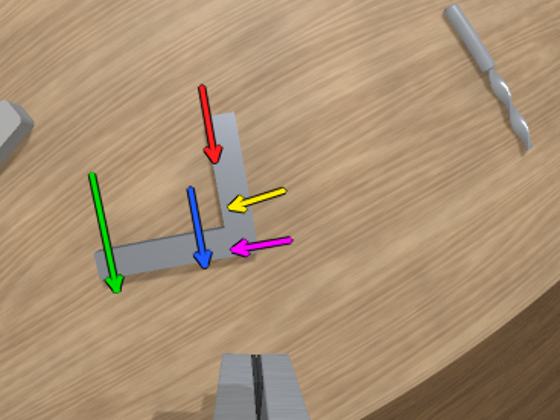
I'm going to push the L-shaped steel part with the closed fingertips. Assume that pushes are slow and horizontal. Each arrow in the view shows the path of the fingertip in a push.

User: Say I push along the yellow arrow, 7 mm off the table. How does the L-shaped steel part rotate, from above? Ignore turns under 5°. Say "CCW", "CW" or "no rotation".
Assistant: no rotation
